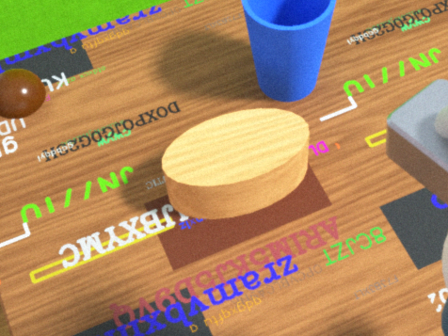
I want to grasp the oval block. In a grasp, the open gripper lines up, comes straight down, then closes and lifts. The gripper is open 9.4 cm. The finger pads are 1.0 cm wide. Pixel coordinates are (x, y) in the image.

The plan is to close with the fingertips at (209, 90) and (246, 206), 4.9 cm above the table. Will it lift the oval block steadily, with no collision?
No
